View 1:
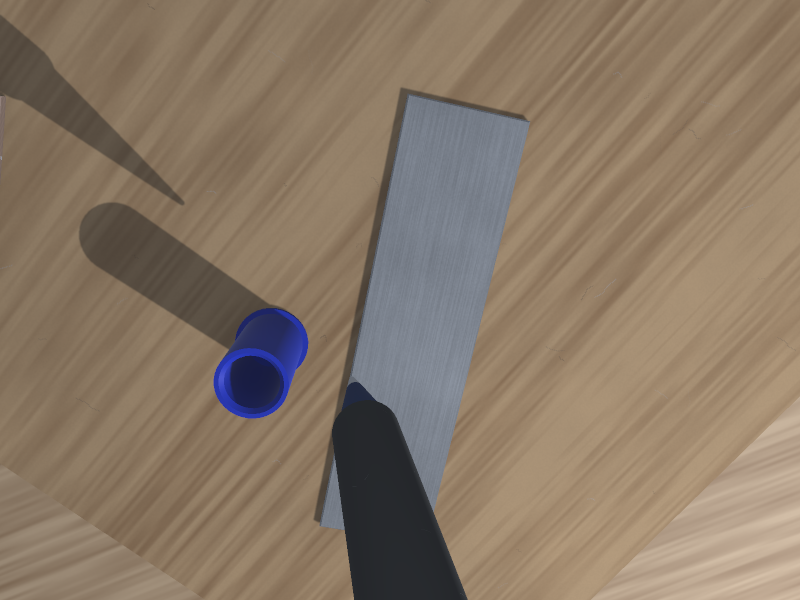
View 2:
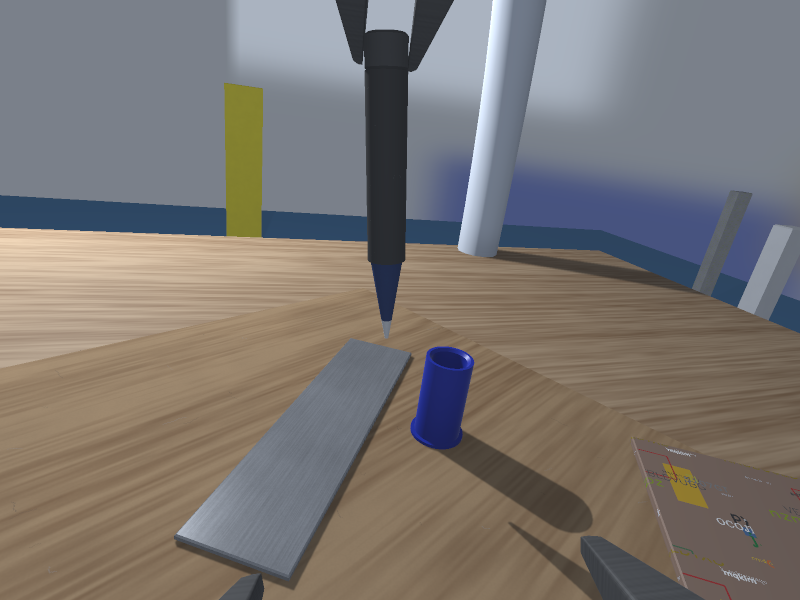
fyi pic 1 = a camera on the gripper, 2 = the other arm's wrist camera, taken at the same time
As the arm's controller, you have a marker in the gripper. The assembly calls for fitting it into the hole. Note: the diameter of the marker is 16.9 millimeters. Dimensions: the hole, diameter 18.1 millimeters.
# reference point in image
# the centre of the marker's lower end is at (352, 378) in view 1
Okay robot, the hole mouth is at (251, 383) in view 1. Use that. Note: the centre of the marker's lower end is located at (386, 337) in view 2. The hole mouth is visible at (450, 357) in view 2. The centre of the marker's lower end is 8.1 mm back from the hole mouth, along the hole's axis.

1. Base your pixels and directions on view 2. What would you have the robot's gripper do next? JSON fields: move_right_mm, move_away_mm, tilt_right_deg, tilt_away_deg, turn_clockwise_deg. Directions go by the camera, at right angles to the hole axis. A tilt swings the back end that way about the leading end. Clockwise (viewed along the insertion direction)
{"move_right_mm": 32.4, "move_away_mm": 5.9, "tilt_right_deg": 7, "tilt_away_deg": 1, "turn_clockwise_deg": 0}
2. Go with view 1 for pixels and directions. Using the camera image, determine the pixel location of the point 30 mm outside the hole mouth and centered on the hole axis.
(231, 422)
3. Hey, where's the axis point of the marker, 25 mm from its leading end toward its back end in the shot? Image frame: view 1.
(360, 409)
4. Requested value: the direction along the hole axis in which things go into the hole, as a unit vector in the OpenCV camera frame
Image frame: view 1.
[-0.05, -0.23, 0.97]
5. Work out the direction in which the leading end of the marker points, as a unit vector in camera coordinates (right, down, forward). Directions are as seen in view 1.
[-0.16, -0.22, 0.96]
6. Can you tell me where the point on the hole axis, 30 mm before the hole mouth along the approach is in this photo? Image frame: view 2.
(460, 302)
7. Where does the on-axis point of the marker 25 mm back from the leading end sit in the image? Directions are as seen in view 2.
(386, 289)
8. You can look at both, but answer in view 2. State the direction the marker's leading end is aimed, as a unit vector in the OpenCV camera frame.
[-0.01, 0.93, 0.37]
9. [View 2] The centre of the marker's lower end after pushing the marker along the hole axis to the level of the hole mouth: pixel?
(384, 352)
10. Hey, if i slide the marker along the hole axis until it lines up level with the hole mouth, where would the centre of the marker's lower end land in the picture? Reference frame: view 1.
(352, 370)
